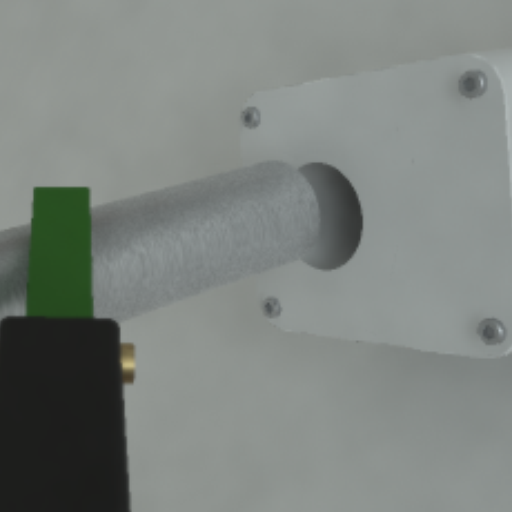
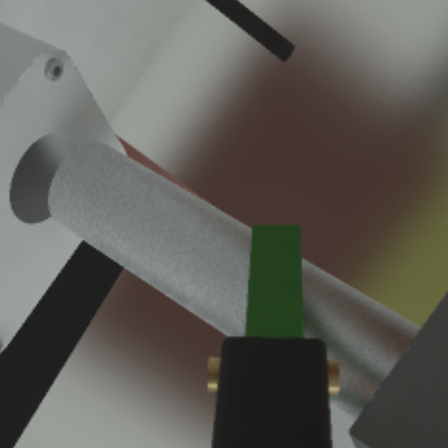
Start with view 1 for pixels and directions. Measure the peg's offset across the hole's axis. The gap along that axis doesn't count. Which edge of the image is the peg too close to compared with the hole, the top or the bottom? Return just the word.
top
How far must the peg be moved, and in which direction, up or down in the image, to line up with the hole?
2.8 mm down
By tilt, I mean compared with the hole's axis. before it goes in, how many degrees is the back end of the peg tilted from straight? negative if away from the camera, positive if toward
+5°
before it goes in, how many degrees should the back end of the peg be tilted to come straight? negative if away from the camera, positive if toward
-5°
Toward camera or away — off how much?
3.3 mm away from the camera.
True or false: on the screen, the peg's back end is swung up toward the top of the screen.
False
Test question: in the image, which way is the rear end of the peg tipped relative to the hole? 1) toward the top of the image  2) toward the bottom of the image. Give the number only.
2
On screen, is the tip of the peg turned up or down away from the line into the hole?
up
